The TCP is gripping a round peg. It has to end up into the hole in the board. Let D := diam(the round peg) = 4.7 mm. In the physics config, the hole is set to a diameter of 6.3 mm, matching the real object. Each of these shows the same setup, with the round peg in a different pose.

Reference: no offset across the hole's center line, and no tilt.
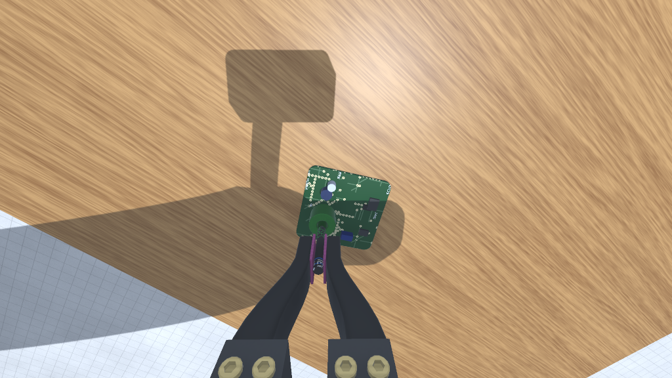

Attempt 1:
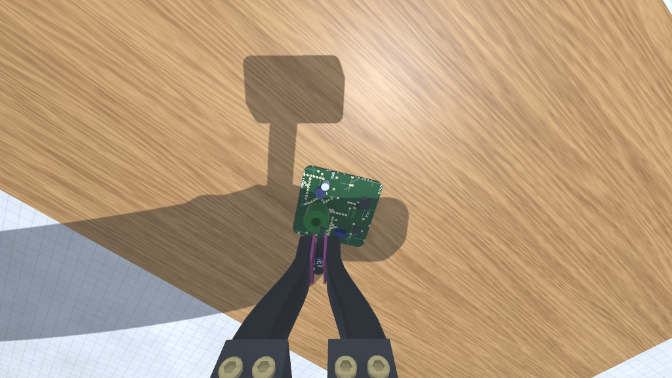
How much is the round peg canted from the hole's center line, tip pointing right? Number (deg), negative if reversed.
-2
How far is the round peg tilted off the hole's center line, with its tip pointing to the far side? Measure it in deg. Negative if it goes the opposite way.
0

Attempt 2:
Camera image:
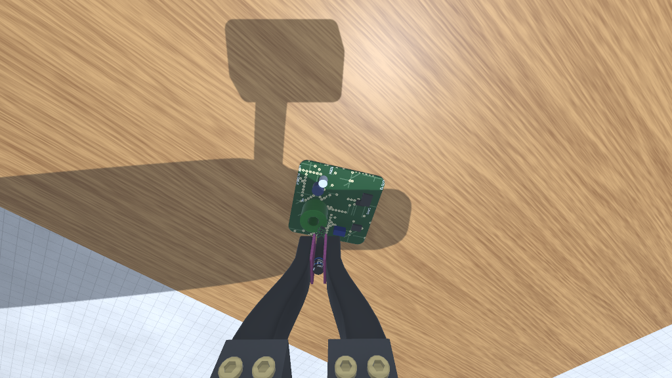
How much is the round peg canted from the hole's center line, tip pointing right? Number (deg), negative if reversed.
0
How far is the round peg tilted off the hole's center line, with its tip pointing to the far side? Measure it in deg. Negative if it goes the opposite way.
4

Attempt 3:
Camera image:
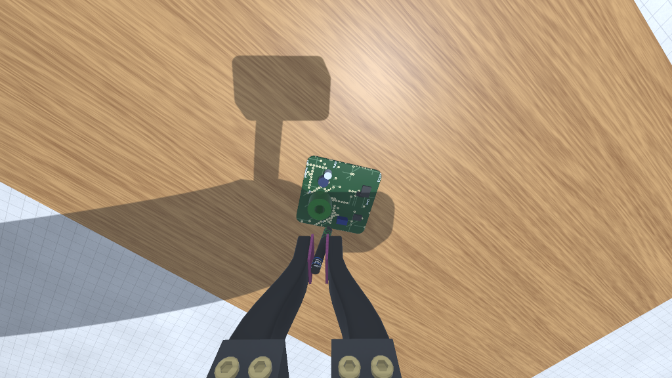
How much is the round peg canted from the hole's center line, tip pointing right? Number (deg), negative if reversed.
9

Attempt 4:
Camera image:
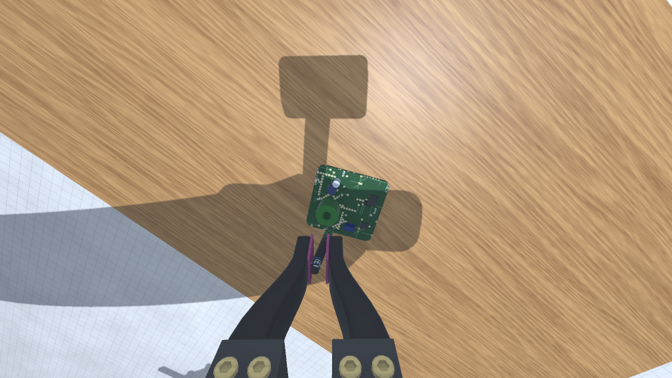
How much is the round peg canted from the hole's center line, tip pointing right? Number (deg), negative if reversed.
4
